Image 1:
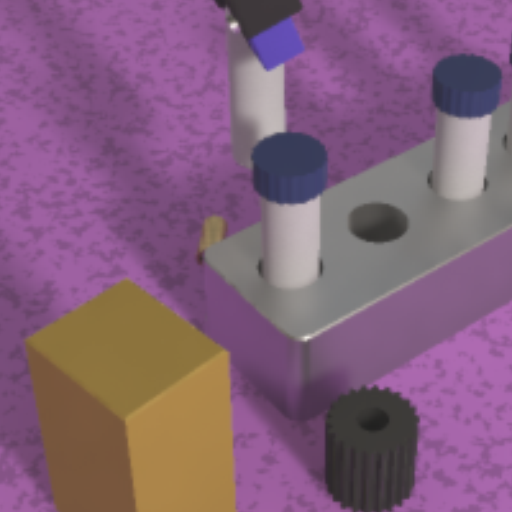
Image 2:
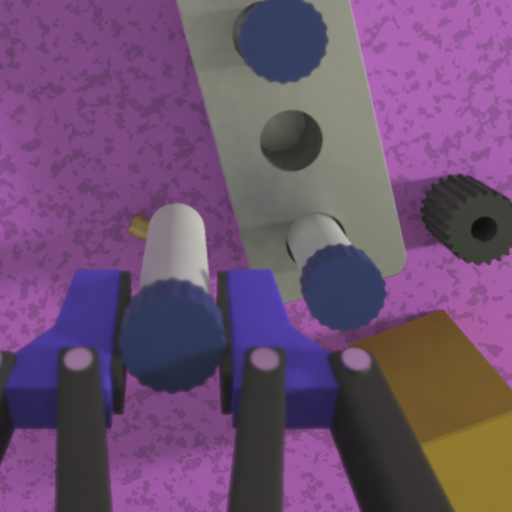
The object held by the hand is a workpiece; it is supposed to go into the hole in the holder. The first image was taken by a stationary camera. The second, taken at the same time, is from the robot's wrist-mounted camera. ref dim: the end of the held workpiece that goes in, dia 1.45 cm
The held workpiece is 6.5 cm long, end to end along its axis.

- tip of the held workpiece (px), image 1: (258, 154)
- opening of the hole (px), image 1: (377, 222)
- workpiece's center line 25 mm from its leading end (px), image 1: (256, 78)
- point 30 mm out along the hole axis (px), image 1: (381, 131)
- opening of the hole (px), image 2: (291, 141)
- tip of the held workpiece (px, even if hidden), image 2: (176, 229)
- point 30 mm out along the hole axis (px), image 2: (311, 165)
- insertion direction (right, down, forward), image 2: [0.00, -0.21, 0.98]
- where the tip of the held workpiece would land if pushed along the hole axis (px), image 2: (176, 220)
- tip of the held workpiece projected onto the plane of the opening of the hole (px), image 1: (258, 176)
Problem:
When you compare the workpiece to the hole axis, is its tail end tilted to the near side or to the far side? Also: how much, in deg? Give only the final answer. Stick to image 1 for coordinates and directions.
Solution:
0.0 degrees
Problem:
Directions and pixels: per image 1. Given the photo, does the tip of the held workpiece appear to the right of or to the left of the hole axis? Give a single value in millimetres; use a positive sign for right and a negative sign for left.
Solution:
-32.0
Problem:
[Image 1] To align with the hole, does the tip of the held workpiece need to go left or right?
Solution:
right
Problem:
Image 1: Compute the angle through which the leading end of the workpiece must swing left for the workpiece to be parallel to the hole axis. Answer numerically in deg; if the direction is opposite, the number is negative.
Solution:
0.0
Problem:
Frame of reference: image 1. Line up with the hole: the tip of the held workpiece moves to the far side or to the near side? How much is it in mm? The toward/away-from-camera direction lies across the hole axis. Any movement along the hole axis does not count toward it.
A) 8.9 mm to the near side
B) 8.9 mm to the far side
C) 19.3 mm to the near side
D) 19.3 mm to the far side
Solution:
C
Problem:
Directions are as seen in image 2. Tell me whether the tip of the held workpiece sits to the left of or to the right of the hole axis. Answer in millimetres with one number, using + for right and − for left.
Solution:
-30.3
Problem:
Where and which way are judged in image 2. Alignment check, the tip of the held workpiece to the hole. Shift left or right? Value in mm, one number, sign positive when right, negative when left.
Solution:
30.3
